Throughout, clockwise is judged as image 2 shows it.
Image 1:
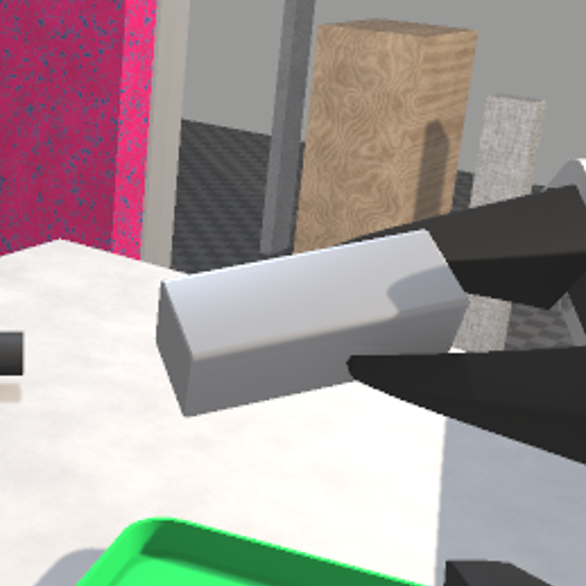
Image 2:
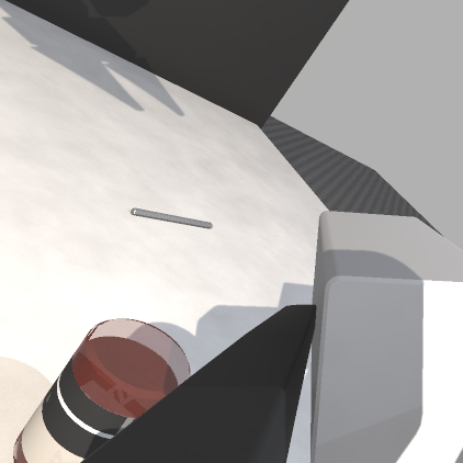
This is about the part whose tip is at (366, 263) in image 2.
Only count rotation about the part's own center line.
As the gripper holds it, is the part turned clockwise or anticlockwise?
Clockwise
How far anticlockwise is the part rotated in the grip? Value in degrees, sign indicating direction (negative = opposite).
-5
